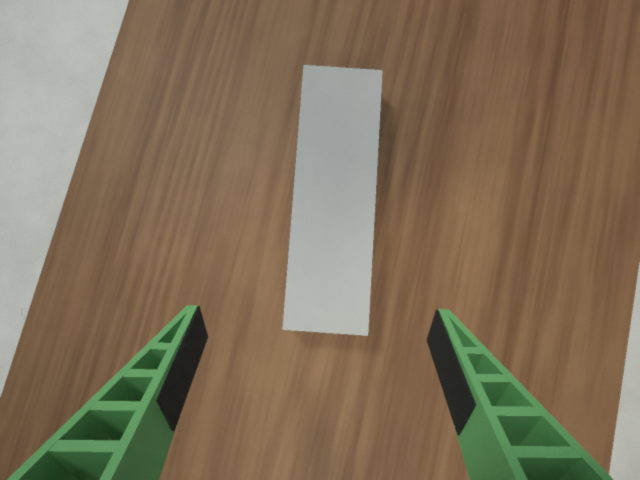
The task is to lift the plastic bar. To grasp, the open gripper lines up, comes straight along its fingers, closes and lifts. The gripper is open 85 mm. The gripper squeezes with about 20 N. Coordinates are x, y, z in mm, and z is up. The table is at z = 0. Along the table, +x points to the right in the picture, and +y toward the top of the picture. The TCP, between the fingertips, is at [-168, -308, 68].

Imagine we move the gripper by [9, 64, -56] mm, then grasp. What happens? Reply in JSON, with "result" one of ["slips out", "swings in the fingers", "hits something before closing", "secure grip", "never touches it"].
{"result": "secure grip"}

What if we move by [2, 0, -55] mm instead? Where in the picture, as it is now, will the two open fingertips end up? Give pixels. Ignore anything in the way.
[243, 305] and [398, 308]

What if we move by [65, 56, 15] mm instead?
[382, 163] and [628, 167]

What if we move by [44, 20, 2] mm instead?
[321, 267] and [546, 270]

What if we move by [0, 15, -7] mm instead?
[212, 280] and [423, 283]

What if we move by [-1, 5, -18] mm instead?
[216, 304] and [412, 307]

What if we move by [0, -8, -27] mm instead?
[224, 330] and [410, 332]

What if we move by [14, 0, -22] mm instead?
[253, 314] and [444, 316]
